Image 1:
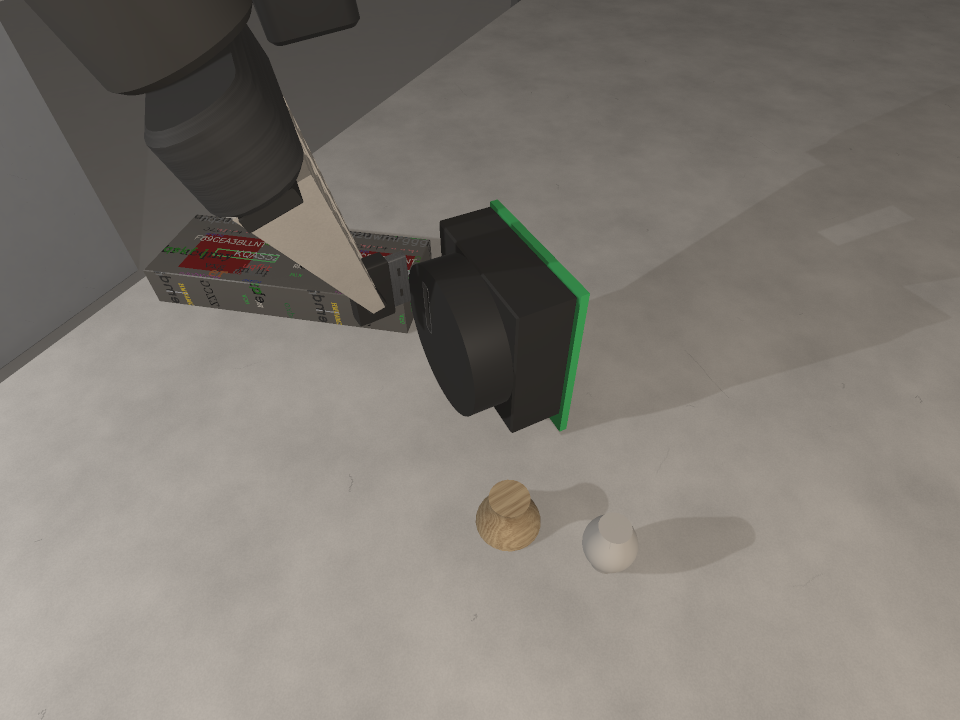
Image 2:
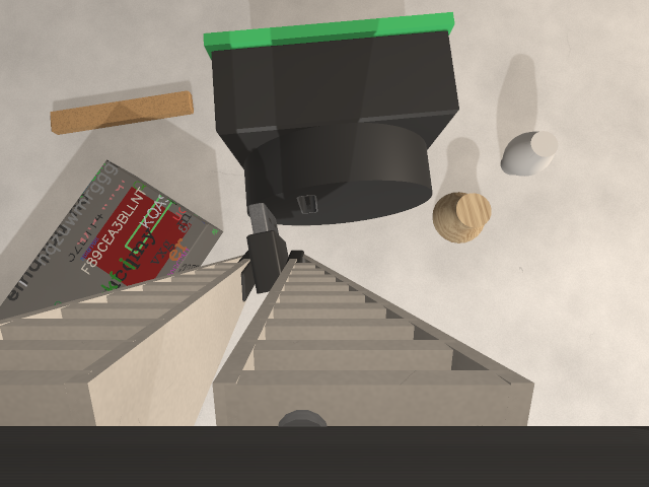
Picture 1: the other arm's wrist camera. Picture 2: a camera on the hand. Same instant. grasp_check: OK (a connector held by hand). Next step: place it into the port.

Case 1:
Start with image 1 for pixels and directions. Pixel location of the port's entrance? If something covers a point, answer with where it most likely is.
(427, 308)

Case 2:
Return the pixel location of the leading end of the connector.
(406, 276)

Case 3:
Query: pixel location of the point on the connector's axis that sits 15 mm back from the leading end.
(379, 286)

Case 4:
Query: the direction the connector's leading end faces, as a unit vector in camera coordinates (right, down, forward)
[0.84, -0.40, 0.37]

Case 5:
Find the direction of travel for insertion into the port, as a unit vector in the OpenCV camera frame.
[0.89, -0.33, 0.30]

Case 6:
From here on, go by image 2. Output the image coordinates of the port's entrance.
(308, 205)

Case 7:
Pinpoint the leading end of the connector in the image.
(263, 212)

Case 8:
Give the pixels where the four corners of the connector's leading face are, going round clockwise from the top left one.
(247, 205), (263, 201), (276, 218), (263, 220)

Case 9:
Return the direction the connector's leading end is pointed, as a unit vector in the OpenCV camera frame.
[-0.20, -0.97, 0.11]

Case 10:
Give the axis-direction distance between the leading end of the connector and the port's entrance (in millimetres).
4 mm

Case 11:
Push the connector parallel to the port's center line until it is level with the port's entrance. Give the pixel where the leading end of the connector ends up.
(262, 203)

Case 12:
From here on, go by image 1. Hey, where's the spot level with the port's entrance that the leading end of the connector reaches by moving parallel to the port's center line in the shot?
(412, 274)

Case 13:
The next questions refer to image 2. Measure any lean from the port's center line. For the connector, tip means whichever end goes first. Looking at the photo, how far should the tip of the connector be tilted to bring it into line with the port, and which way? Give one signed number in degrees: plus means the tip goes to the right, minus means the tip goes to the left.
6°

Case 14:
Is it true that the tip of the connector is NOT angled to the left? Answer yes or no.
no

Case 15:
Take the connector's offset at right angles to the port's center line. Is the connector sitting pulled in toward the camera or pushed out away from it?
Pulled in toward the camera, 8 mm.

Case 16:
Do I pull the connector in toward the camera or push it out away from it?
Push it out away from the camera, 8 mm.
